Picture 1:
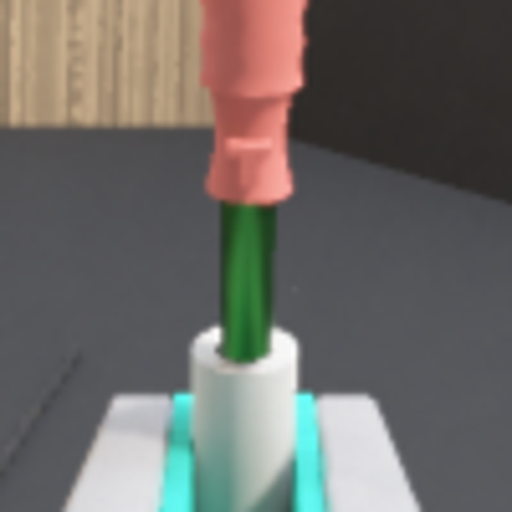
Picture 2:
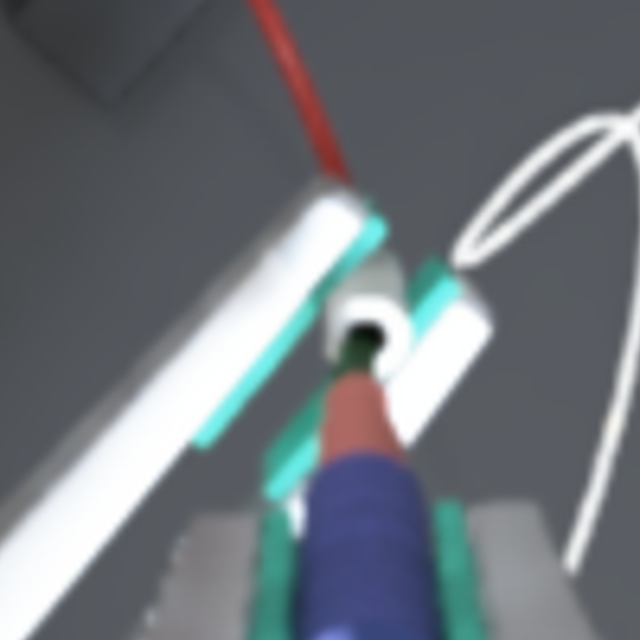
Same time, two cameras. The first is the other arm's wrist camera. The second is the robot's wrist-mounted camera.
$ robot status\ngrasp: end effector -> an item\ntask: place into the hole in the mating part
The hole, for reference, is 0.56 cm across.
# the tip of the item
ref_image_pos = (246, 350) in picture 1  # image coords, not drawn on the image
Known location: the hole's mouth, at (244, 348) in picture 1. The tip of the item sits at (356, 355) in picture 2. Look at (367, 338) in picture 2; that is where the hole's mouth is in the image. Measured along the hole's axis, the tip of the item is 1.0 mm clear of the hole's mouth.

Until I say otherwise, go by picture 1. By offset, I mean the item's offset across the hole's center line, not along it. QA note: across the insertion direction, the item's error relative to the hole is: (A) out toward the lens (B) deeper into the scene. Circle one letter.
A
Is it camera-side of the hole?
Yes.
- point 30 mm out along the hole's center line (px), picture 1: (248, 39)
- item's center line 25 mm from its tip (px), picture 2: (359, 438)
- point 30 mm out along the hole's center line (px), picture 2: (372, 437)
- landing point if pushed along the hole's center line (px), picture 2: (356, 352)
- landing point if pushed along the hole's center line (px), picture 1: (245, 360)
